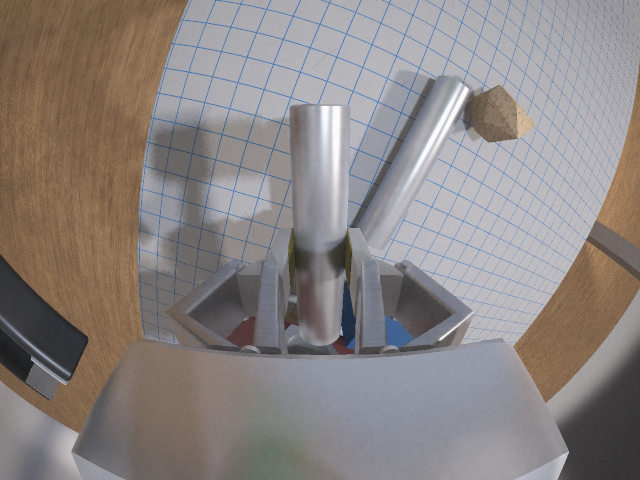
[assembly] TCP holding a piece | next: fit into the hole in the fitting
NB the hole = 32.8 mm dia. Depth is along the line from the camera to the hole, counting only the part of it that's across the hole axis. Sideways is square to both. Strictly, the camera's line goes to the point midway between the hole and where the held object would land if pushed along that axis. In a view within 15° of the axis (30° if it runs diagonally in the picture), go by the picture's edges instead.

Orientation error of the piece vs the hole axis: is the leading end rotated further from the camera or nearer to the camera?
further
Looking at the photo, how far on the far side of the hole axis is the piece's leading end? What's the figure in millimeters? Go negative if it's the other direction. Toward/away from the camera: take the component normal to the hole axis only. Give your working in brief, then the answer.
Leading end at (319, 330), hole at (309, 352)
Gap along the axis ≈ 16.3 mm
Pushed straight in, it lands at (309, 345)
Its miss has a component of 5.8 px further from the camera
Scale that way ≈ 0.97 px/mm
Offset = 5.8 / 0.97 = 6.0 mm
So: +6.0
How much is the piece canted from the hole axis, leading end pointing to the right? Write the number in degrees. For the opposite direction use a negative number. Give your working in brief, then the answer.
Leading end at (319, 330)
50 mm back along its center line: (319, 267)
If it were straight, that would be at (358, 273)
The difference has a component of 33.9 px to the left
At about 1.77 px/mm, that's 33.9 / 1.77 = 19.2 mm
Its rear end leans asin(19.2 / 50) = 23° that way, so its leading end points to the right
So: +23
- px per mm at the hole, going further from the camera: 1.0
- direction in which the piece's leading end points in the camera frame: [0.00, 0.89, 0.46]
